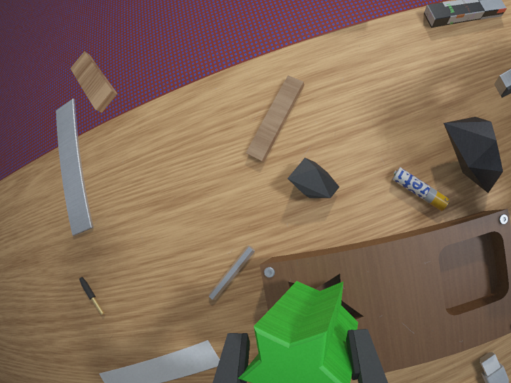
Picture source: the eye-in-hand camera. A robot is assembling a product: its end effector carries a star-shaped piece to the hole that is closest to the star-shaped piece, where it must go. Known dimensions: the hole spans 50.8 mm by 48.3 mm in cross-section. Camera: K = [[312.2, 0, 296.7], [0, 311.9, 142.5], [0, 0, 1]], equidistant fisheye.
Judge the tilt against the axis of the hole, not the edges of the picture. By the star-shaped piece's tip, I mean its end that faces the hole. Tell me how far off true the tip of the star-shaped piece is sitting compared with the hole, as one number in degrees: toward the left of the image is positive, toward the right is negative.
-5.3°
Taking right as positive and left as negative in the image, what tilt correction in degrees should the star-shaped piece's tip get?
-5.3°
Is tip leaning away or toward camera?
toward
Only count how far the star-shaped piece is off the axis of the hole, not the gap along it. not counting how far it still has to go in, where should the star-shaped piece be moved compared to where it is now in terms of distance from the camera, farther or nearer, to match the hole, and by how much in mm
farther, 4.2 mm
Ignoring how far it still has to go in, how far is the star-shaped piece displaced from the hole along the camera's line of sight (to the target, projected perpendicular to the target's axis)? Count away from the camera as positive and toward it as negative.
-4.2 mm
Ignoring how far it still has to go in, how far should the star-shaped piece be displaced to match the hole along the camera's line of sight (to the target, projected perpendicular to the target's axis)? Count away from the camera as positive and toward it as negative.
+4.2 mm
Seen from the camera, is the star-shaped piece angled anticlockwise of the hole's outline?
No
